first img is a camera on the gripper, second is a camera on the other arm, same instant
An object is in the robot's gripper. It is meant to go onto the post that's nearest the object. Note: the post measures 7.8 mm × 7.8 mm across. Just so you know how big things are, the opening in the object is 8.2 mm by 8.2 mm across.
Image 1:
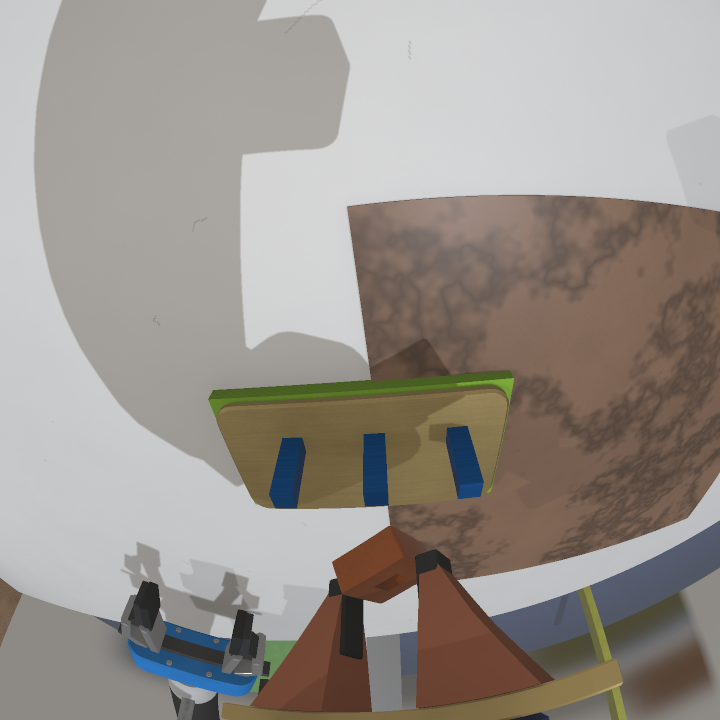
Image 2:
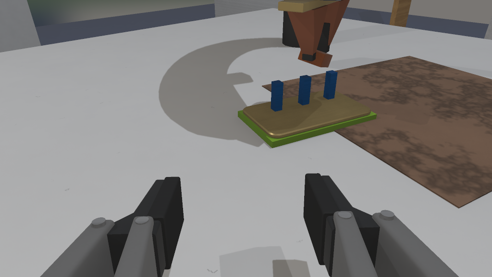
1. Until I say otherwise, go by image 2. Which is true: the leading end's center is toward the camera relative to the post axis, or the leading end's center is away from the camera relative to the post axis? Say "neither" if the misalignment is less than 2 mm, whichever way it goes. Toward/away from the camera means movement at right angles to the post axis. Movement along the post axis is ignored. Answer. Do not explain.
toward
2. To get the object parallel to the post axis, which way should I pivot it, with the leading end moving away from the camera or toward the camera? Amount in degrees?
away, 11°
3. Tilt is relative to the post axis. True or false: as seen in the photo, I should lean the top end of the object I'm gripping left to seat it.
True
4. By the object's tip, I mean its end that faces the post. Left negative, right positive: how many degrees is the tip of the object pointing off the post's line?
-15°
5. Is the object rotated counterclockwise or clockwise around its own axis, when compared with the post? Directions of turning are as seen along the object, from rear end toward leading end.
counterclockwise
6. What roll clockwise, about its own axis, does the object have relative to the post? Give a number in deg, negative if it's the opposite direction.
-30
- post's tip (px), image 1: (376, 499)
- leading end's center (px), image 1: (379, 553)
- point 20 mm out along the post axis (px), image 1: (377, 553)
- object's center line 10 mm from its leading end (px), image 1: (390, 579)
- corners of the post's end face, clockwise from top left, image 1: (362, 492), (387, 491), (388, 505), (365, 506)
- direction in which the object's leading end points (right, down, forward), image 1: [-0.30, -0.49, 0.82]
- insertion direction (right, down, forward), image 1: [0.01, -0.54, 0.84]
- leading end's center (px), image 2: (313, 63)
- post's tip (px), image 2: (305, 76)
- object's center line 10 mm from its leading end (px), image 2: (317, 52)
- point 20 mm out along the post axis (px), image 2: (307, 55)
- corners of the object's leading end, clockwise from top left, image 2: (297, 58), (306, 59), (328, 67), (320, 67)
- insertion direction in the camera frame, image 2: [0.01, 0.87, 0.49]
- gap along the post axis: 15.1 mm
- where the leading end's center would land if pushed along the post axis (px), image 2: (311, 79)
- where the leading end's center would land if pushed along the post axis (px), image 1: (378, 514)
